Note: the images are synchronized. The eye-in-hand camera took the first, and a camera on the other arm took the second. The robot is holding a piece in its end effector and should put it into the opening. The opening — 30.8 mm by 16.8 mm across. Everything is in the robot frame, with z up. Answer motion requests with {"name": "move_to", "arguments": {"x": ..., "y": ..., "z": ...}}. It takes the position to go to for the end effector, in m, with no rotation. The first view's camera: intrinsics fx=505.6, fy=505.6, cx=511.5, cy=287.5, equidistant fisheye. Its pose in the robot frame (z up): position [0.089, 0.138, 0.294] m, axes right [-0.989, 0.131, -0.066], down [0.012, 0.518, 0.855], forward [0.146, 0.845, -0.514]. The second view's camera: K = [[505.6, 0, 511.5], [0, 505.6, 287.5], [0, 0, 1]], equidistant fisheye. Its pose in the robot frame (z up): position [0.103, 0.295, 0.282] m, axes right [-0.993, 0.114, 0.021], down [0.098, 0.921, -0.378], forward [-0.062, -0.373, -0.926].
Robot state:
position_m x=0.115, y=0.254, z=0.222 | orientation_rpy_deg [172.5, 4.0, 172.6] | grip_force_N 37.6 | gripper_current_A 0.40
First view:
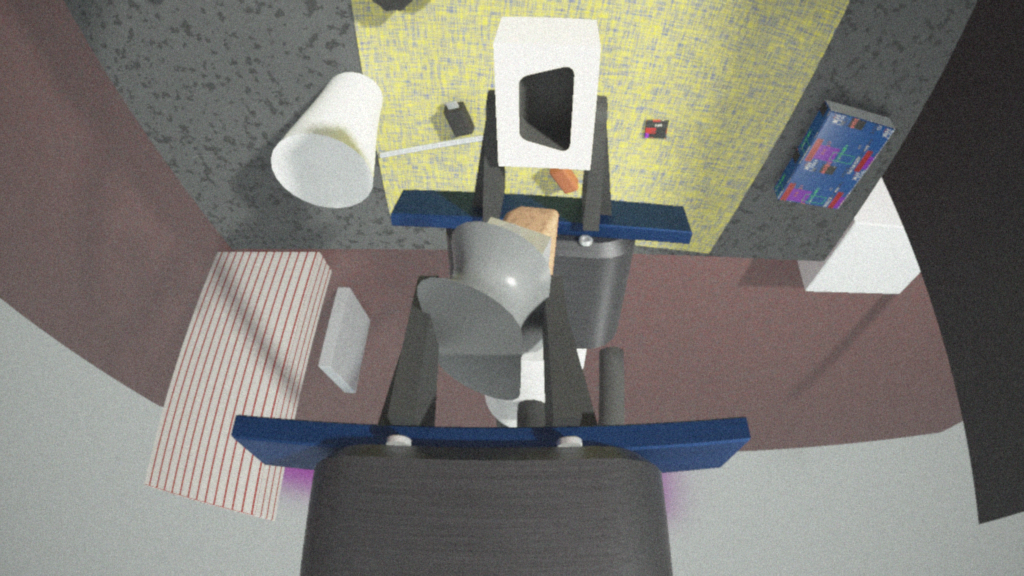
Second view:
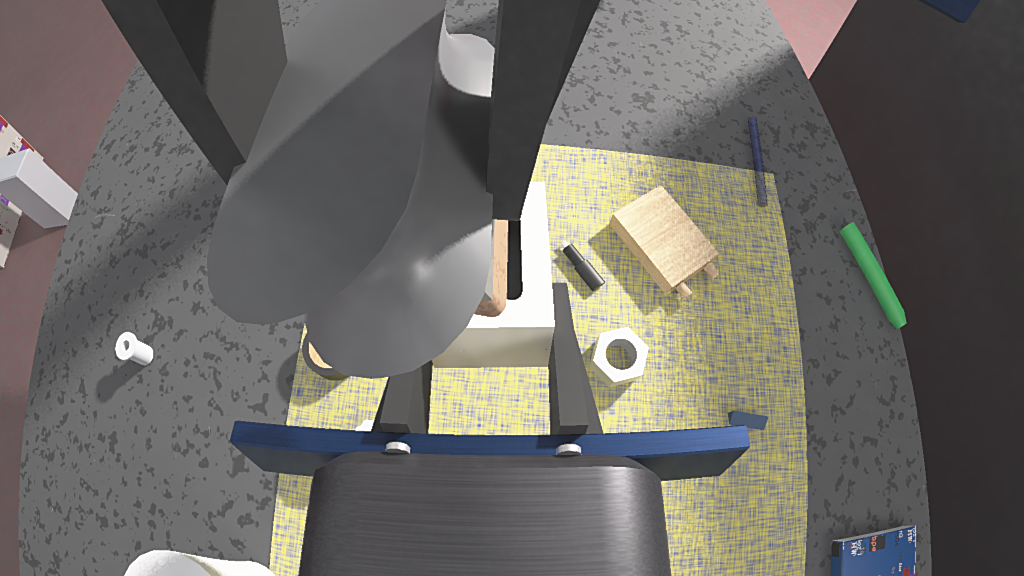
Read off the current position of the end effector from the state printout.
x=0.115, y=0.254, z=0.222

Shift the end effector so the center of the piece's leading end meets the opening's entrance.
{"name": "move_to", "arguments": {"x": 0.111, "y": 0.236, "z": 0.188}}
